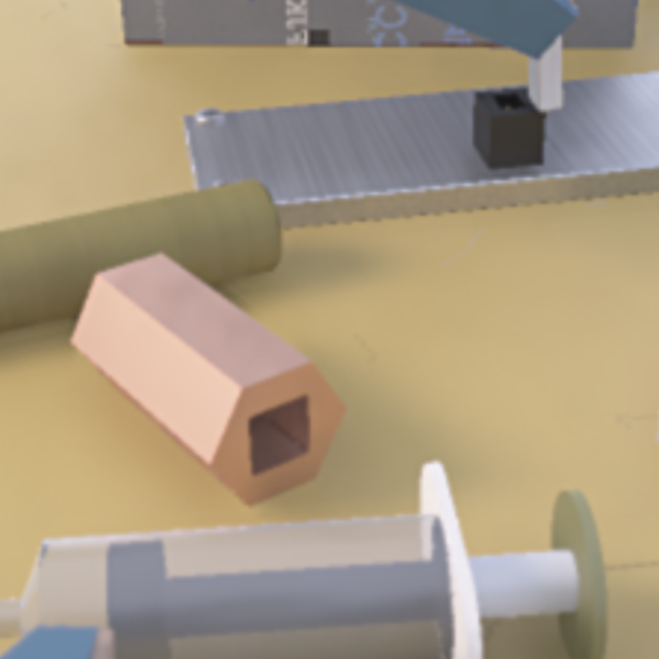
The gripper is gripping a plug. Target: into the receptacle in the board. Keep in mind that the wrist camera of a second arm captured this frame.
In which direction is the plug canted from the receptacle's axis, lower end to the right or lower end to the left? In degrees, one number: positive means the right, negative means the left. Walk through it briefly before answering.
Lower end at [545, 103]
10 mm back along its center line: [544, 53]
If it were straight, that would be at [548, 52]
The difference has a component of 4.0 px to the left
At about 5.47 px/mm, that's 4.0 / 5.47 = 0.7 mm
Its top leans asin(0.7 / 10) = 4° that way, so its lower end points to the right
So: 4
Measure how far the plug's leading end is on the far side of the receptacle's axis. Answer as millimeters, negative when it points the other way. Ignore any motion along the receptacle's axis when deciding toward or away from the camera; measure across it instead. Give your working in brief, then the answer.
Lower end at [545, 103], receptacle at [509, 101]
Gap along the axis ≈ 0.4 mm
Pushed straight in, it lands at [545, 105]
Its miss has a component of 2.8 px nearer to the camera
Scale that way ≈ 1.95 px/mm
Offset = 2.8 / 1.95 = 1.4 mm
So: -1.4
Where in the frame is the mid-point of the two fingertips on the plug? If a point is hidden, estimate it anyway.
[559, 20]
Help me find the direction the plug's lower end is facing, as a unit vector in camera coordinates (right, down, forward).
[0.13, 0.82, 0.56]
